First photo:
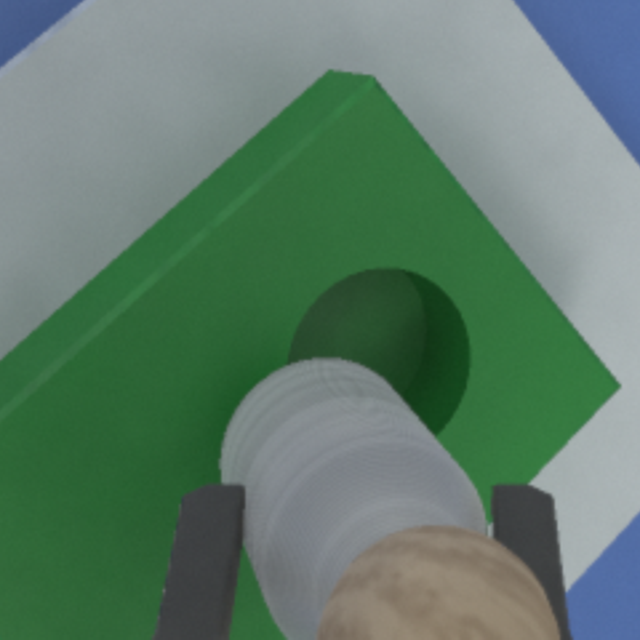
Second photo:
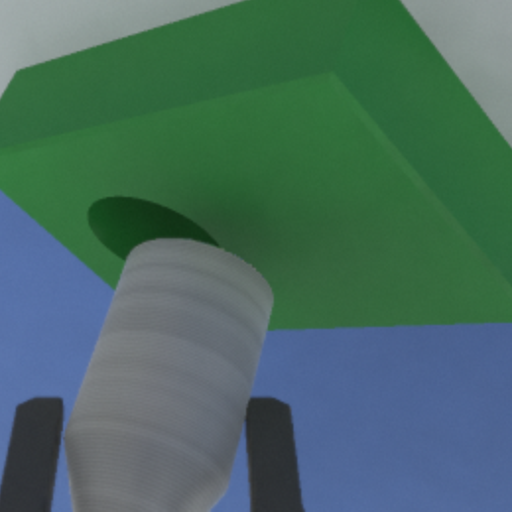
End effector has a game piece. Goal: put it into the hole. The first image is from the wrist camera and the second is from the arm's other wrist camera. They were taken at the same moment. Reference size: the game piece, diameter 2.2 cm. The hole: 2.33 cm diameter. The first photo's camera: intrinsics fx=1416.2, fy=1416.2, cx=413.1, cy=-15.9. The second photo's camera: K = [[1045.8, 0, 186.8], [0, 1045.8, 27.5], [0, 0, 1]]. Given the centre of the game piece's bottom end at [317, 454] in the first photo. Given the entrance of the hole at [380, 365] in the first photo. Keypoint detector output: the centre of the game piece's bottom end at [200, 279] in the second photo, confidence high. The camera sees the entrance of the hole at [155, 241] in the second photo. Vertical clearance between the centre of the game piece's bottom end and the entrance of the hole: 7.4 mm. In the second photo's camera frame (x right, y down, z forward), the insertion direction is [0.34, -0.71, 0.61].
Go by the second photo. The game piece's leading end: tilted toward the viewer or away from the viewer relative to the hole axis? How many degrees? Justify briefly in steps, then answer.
If it were straight, the game piece would be seen about 65° from end-on
It's seen about 62° from end-on
Its back end leans 65 - 62 = 3° toward the viewer, so its leading end points away from the viewer
Final answer: 3° away
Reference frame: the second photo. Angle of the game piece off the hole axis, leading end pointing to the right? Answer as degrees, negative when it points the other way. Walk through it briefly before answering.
Leading end at [200, 279]
30 mm back along its center line: [138, 485]
If it were straight, that would be at [121, 482]
The difference has a component of 16.3 px to the right
At about 7.93 px/mm, that's 16.3 / 7.93 = 2.1 mm
Its back end leans asin(2.1 / 30) = 4° that way, so its leading end points to the left
Final answer: -4
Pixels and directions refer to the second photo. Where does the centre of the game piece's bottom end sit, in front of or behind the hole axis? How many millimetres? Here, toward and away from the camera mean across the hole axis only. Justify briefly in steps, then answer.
The second photo: leading end at [200, 279], hole at [155, 241]
The first photo: leading end at [317, 454], hole at [380, 365]
Let g be the gap along the axis, d the offset away from the second photo's camera, and s the offset to the right in the second photo
s ≈ 8.4 mm
In the second photo it looks 2.5 mm out along the axis: 0.9 g + 0.44 d - 0.01 s = 2.5
In the first photo it looks 11.9 mm across the axis (down is positive): -0.89 d + 0.45 s = 11.9
Solving: g = 7.3 mm, d = -9.1 mm
Final answer: 9.1 mm in front
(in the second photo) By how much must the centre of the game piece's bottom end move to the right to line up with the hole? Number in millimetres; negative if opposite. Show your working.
Leading end at [200, 279], hole at [155, 241]
Gap along the axis ≈ 7.4 mm
Pushed straight in, it lands at [216, 237]
Its miss has a component of 55.2 px to the right
Scale that way ≈ 6.55 px/mm
Offset = 55.2 / 6.55 = 8.4 mm
Final answer: -8.4
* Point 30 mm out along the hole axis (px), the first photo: [477, 436]
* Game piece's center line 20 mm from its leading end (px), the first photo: [358, 523]
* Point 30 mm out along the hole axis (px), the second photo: [77, 421]
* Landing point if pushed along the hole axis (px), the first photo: [299, 435]
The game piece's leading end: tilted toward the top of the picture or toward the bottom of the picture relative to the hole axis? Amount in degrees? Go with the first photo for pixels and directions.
2° up
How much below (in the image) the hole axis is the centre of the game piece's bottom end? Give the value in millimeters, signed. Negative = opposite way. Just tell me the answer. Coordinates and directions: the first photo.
7.4
